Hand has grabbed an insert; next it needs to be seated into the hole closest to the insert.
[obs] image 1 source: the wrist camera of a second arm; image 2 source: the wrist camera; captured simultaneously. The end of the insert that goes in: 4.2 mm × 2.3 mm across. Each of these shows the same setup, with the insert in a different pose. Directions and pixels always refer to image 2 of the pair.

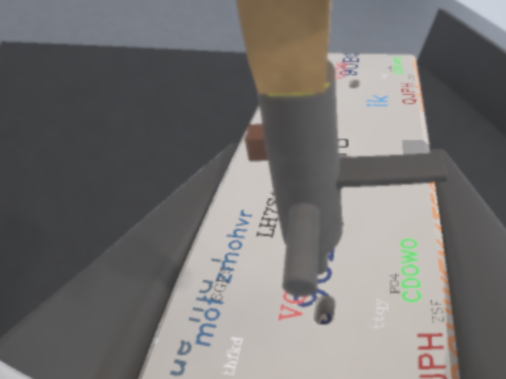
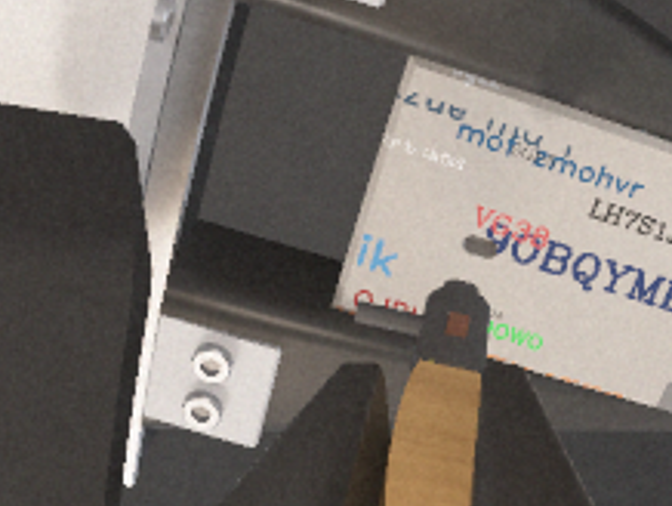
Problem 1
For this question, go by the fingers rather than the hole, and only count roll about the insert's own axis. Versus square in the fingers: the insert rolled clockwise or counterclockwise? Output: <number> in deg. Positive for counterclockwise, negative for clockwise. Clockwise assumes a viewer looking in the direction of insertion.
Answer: -14
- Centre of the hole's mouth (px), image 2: x=479, y=247

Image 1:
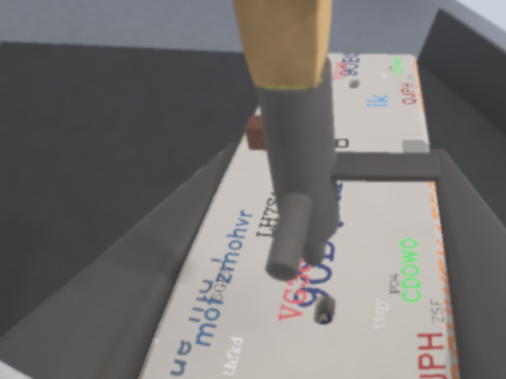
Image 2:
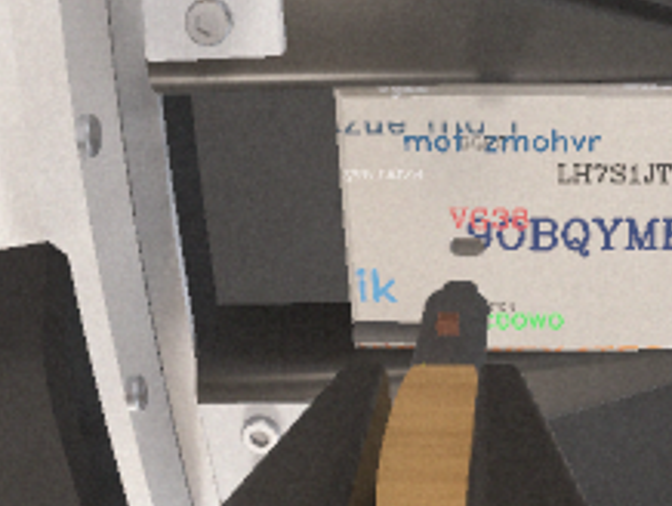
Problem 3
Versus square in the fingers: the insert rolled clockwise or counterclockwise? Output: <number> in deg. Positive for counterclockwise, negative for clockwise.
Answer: 0
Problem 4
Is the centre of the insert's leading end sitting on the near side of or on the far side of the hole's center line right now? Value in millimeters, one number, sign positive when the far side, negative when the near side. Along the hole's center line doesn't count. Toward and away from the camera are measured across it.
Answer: 0.0
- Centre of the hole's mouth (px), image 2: x=467, y=247

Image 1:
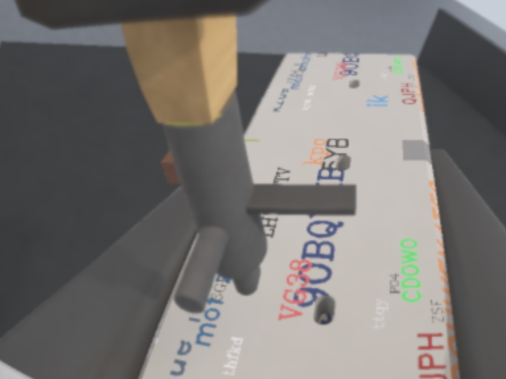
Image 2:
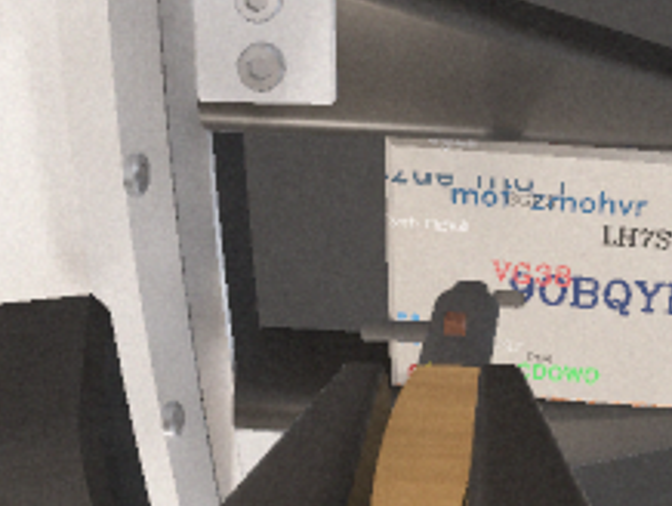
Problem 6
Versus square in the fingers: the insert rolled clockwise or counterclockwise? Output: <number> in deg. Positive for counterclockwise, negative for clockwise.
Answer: 0
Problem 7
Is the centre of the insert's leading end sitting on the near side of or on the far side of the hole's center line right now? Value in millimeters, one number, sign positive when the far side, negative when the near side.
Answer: -5.7
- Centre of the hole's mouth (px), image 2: x=508, y=299

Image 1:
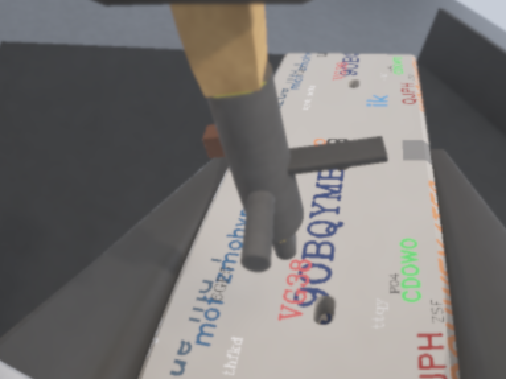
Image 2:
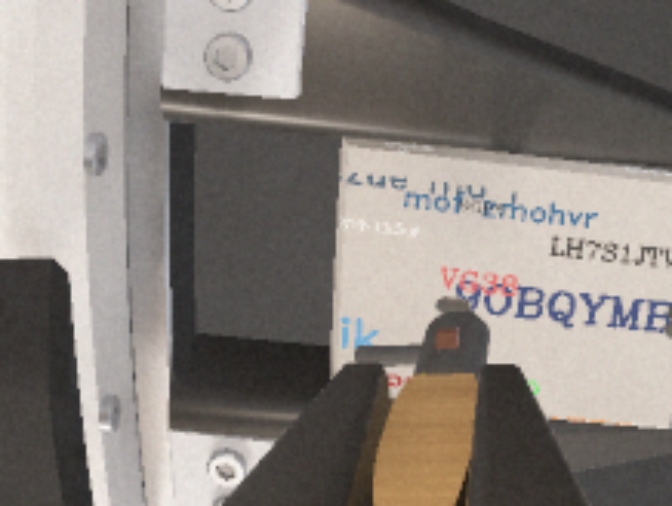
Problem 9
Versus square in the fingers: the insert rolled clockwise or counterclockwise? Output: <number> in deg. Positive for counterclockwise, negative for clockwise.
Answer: 3
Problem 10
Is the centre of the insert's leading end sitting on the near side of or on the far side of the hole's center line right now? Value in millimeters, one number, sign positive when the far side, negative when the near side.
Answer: -3.5
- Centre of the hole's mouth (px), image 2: x=453, y=307

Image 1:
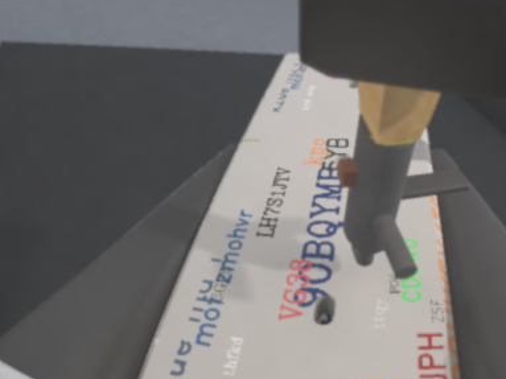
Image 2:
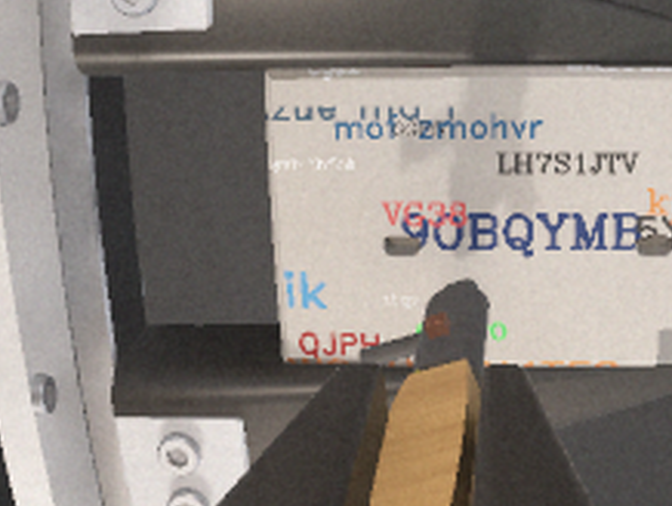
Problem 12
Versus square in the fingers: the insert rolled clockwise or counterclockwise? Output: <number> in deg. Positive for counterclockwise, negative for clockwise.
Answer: 19
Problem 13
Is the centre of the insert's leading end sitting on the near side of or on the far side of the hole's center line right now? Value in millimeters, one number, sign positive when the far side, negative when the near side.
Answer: 1.8
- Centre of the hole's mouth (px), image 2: x=401, y=246
